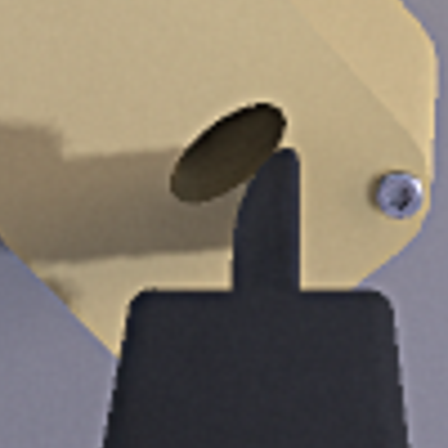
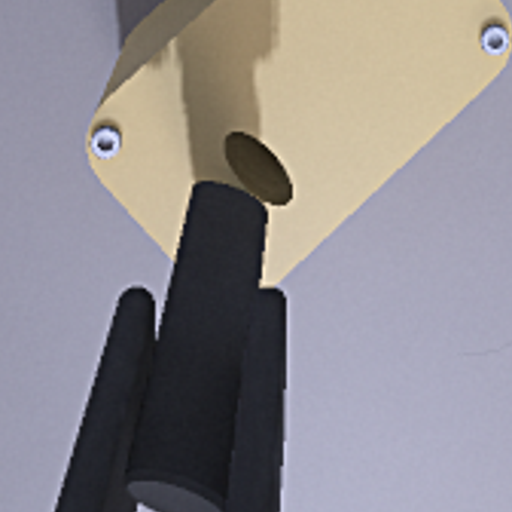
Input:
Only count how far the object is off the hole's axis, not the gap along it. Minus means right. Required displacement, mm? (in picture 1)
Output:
5.9 mm
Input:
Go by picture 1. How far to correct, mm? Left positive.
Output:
5.9 mm
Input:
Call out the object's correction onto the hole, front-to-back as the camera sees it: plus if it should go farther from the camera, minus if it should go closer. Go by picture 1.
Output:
-3.2 mm
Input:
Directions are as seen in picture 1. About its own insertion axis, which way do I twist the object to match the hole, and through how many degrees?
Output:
Clockwise, through 25.4 degrees.
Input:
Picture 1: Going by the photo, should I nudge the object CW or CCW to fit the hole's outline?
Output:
Nudge it 25.4° CW.
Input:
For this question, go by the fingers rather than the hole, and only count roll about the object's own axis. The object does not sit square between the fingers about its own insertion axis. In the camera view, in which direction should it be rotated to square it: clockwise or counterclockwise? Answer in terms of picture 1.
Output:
Counterclockwise
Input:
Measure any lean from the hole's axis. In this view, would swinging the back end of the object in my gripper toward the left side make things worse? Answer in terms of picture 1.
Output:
No
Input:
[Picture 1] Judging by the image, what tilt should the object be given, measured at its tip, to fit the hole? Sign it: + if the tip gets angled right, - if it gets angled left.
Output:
6.2°
